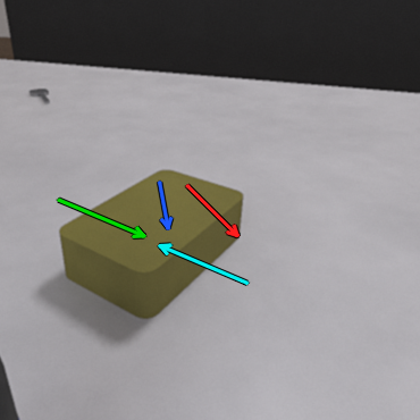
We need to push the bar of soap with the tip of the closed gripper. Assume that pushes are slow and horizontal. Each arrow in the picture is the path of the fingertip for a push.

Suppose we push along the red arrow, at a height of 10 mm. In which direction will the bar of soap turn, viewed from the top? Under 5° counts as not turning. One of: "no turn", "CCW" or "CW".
CW
